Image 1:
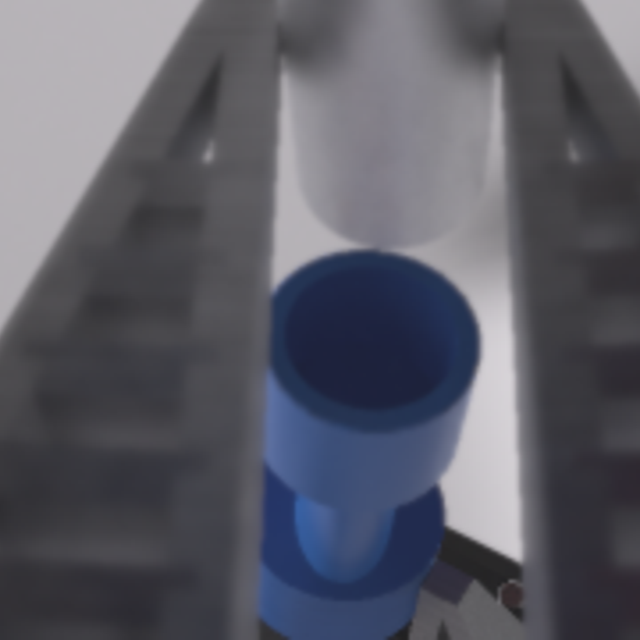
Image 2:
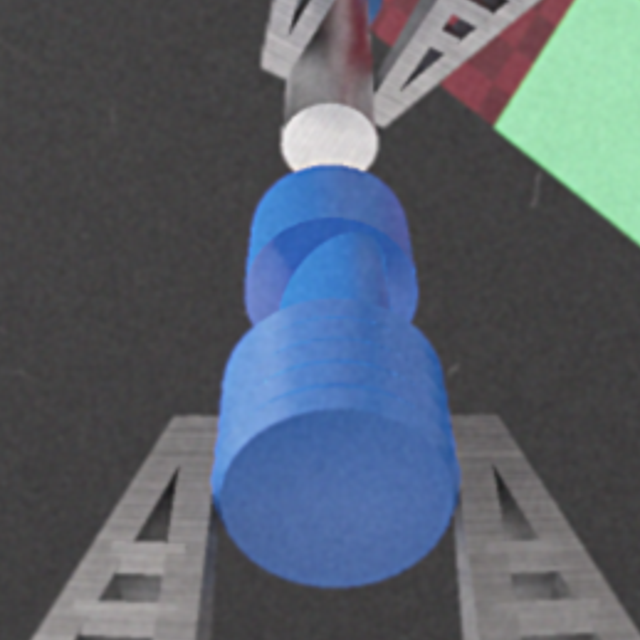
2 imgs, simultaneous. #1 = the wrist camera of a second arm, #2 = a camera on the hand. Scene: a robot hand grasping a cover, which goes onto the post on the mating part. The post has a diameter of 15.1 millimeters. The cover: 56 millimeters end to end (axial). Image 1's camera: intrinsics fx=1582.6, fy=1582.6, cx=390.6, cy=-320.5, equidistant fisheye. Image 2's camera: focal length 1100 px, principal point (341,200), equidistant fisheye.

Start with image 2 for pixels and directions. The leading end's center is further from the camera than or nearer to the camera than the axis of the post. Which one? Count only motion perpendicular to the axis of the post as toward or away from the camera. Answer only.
Nearer
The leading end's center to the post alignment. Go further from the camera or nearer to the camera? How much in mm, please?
3.9 mm further
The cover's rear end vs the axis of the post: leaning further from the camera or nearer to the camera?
Nearer
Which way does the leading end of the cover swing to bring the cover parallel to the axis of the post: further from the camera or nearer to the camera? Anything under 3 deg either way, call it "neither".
Nearer
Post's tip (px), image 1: (391,164)
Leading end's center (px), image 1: (371,336)
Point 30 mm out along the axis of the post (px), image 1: (391,307)
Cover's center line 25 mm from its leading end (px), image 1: (352,456)
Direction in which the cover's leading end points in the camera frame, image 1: [0.09, -0.82, -0.56]
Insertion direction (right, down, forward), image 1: [0.00, -0.71, -0.70]
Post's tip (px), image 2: (329,144)
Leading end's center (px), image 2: (329,234)
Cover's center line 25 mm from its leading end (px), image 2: (332,328)
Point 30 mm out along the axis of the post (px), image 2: (329,262)
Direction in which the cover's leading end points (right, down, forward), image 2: [-0.02, -0.40, 0.91]
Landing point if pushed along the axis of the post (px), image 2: (330,123)
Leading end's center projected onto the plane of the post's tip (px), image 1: (367,202)
